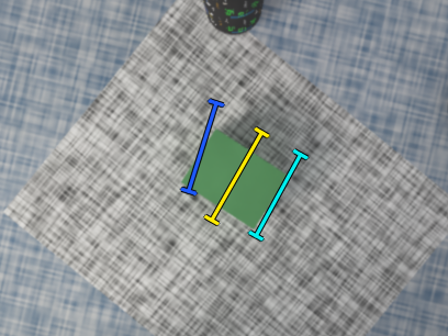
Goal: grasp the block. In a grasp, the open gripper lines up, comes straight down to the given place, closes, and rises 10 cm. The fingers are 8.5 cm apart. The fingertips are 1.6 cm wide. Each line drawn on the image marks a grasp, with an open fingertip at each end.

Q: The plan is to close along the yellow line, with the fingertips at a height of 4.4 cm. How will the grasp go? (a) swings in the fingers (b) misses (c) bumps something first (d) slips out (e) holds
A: e
